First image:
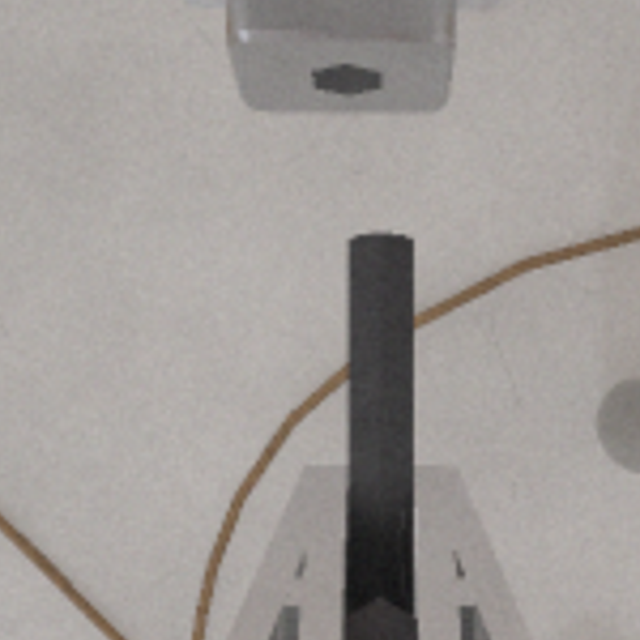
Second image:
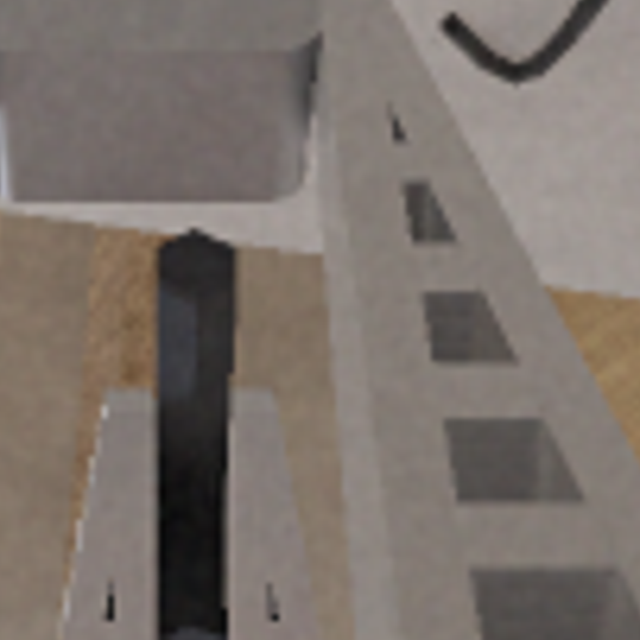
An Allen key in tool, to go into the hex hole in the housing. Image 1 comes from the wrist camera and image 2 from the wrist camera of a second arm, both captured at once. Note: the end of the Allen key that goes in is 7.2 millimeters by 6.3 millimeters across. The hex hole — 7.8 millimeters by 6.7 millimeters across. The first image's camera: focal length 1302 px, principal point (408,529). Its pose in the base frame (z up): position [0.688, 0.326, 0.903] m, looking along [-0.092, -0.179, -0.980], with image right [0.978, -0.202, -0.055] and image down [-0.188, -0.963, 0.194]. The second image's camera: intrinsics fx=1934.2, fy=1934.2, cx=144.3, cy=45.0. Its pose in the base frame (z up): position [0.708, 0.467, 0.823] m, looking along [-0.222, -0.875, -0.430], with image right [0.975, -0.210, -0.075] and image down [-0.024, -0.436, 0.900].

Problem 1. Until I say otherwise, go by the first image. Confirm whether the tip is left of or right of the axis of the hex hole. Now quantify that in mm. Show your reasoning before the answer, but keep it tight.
Tip at (381,241), hex hole at (347,80)
Gap along the axis ≈ 16.9 mm
Pushed straight in, it lands at (382,71)
Its miss has a component of 35.2 px right
Scale that way ≈ 10.2 px/mm
Offset = 35.2 / 10.2 = 3.5 mm
Answer: Right, 3.5 mm
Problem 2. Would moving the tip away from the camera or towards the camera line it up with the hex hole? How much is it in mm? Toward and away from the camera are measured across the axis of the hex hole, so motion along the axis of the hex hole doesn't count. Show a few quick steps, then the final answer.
The first image: tip at (381,241), hex hole at (347,80)
The second image: tip at (196,263), hex hole at (150,99)
Let g be the gap along the axis, d the offset away from the first image's camera, and s the offset to the right in the first image
s ≈ 3.5 mm
In the first image it looks 14.6 mm out along the axis: 0.92 g + 0.39 d - 0.01 s = 14.6
In the second image it looks 12.4 mm out along the axis: 0.63 g - 0.77 d - 0.01 s = 12.4
Solving: g = 16.9 mm, d = -2.3 mm
Answer: Away, 2.3 mm
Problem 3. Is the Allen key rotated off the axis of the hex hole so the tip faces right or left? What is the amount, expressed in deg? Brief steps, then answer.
Tip at (381,241)
30 mm back along its center line: (380,552)
If it were straight, that would be at (380,552)
The difference has a component of 0.0 px right
At about 10.57 px/mm, that's 0.0 / 10.57 = 0.0 mm
Its tail end leans asin(0.0 / 30) = 0° that way
Answer: 0°
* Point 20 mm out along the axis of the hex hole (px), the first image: (345,279)
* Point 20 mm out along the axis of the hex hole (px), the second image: (150,263)
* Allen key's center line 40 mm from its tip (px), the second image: (187,514)
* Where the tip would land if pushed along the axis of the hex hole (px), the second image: (201,123)
